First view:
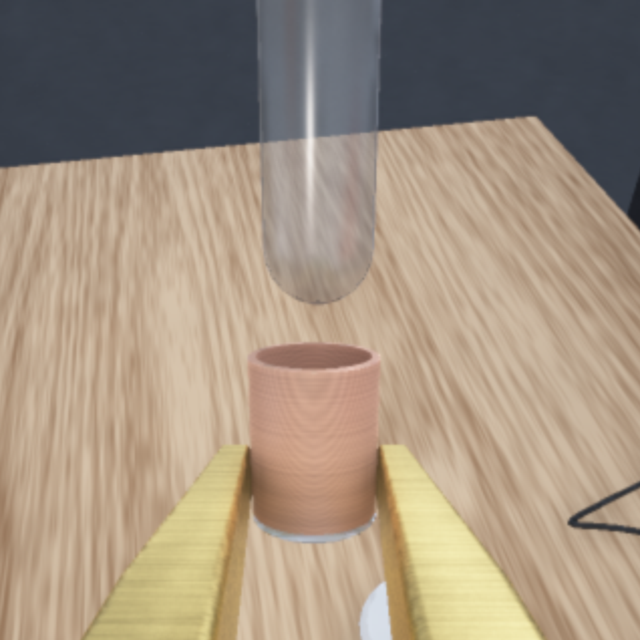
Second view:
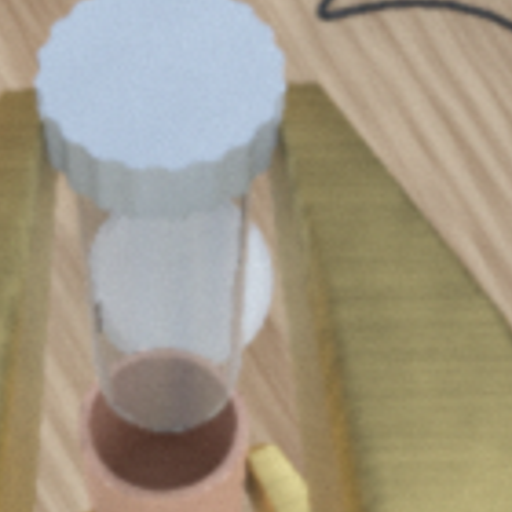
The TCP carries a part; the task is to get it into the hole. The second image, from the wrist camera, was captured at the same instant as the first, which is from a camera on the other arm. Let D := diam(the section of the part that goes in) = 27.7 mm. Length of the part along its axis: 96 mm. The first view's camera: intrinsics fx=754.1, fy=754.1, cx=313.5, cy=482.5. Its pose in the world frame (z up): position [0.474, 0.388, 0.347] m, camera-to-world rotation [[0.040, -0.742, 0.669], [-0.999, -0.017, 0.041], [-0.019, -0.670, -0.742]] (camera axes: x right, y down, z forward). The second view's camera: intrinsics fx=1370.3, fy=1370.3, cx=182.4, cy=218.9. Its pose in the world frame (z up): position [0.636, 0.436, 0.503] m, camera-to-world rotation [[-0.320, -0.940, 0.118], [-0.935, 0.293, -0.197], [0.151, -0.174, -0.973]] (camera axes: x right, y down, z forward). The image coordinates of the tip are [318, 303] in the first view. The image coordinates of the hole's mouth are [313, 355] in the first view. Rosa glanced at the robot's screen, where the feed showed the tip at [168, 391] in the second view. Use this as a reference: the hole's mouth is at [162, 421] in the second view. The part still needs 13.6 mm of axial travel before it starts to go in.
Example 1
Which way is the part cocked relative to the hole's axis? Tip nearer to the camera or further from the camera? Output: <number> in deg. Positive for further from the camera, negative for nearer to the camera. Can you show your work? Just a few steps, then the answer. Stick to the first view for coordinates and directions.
If it were straight, the part would be seen about 81° from end-on
It's seen about 81° from end-on
Its tail end leans 81 - 81 = 0°
=> 0

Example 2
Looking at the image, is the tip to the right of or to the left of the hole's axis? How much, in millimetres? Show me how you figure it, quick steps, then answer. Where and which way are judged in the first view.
Tip at [318, 303], hole at [313, 355]
Gap along the axis ≈ 13.6 mm
Pushed straight in, it lands at [318, 355]
Its miss has a component of 4.2 px to the right
Scale that way ≈ 3.82 px/mm
Offset = 4.2 / 3.82 = 1.1 mm
=> right, 1.1 mm
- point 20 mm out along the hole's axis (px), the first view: [313, 276]
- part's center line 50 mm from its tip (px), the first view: [318, 81]
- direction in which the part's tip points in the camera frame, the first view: [0.00, 0.93, 0.38]
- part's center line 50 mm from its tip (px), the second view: [164, 252]
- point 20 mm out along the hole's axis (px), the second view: [161, 375]
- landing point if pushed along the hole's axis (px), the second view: [169, 422]
